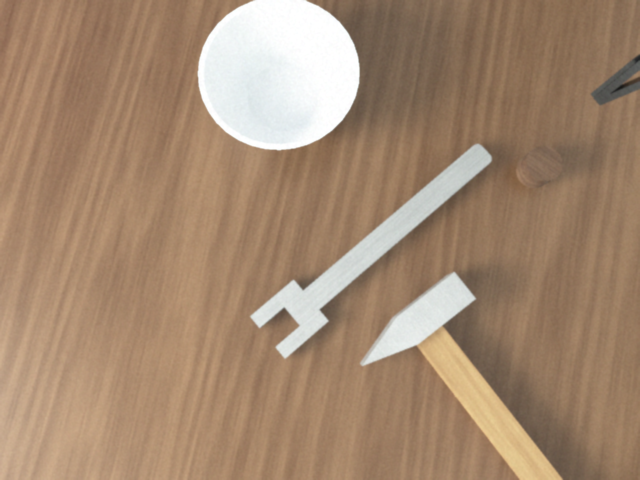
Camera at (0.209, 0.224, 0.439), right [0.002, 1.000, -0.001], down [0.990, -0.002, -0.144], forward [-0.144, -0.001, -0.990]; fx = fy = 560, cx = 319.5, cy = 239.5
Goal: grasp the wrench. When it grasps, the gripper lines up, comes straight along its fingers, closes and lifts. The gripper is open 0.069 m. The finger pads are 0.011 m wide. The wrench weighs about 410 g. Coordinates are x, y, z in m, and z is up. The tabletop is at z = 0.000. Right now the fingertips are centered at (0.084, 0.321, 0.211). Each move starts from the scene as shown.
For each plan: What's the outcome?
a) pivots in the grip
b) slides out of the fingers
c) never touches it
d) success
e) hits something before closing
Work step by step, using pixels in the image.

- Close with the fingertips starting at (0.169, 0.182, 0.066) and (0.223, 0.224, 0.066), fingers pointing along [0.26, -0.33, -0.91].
Open fingertips: (257, 261) and (321, 343)
Their height above the table: 0.066 m
Way in: clear.
Between the pads: nothing. They close 0.058 m short of it.
Answer: c

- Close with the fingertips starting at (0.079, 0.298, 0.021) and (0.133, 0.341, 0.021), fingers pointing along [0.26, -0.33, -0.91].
Open fingertips: (416, 150) and (474, 220)
Their height above the table: 0.021 m
Way in: clear.
Between the pads: nothing. They close 0.009 m short of it.
Answer: c

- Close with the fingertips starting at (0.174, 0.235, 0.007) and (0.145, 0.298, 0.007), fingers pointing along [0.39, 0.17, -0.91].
Open fingertips: (334, 275) and (415, 239)
Their height above the table: 0.007 m
Way in: a finger hits the wrench at (330, 267).
Answer: e

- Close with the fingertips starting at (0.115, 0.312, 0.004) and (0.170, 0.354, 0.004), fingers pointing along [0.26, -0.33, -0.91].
Open fingertips: (430, 202) and (487, 270)
Their height above the table: 0.004 m
Way in: a finger hits the wrench at (440, 190).
Answer: e

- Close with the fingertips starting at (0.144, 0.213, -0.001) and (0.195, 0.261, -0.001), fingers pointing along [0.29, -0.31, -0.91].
Open fingertips: (307, 239) and (367, 303)
Their height above the table: -0.001 m
Way in: a finger hits the table at (310, 232).
Answer: e
